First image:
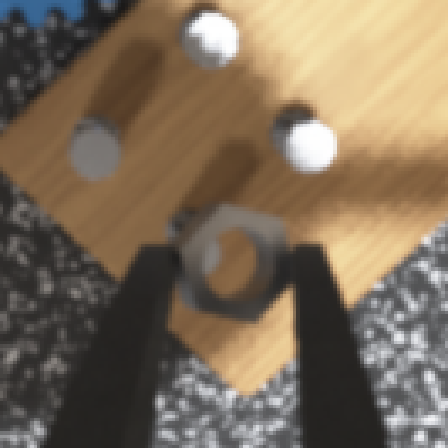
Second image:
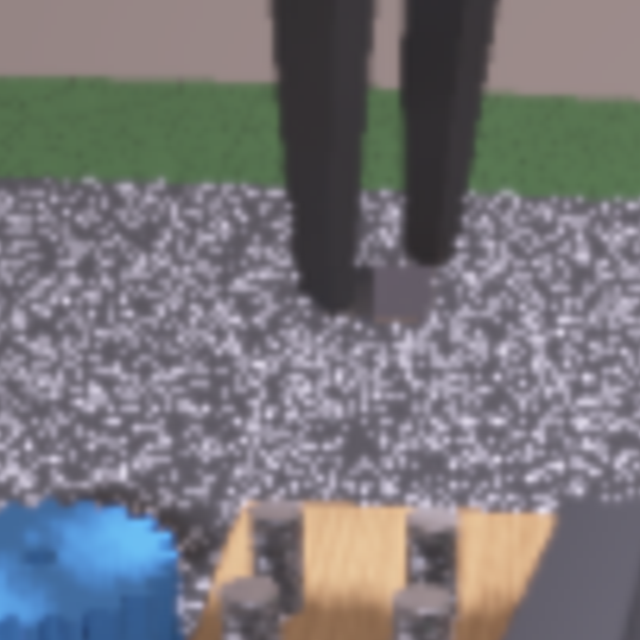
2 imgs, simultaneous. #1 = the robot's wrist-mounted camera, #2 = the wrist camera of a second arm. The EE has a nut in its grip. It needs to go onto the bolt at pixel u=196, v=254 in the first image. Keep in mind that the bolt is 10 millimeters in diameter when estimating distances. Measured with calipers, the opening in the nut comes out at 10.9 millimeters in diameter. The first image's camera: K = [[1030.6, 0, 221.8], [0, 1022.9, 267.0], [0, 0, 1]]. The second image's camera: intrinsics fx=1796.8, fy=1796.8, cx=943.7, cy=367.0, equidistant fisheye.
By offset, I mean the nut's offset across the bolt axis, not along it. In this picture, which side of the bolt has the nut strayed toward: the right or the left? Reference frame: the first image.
It has strayed toward the right.
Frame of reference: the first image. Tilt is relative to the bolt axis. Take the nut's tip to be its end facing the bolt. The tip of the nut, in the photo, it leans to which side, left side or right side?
left
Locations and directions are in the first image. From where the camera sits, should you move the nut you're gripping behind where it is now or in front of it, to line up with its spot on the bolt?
Behind
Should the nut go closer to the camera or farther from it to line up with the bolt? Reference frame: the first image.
Farther
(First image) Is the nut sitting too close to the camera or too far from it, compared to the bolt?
Too close
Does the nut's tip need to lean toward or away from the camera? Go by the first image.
It needs to lean toward the camera.
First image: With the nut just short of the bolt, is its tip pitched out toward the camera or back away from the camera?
Back away from the camera
